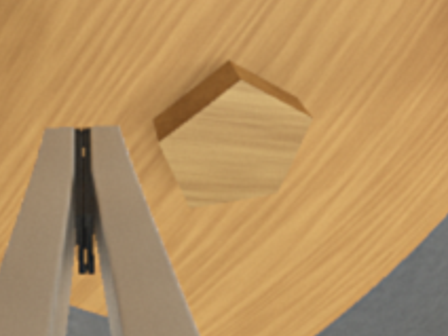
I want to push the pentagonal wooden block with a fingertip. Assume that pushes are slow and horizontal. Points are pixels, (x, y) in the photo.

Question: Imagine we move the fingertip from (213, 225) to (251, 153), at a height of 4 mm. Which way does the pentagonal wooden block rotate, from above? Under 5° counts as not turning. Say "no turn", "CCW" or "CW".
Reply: CCW
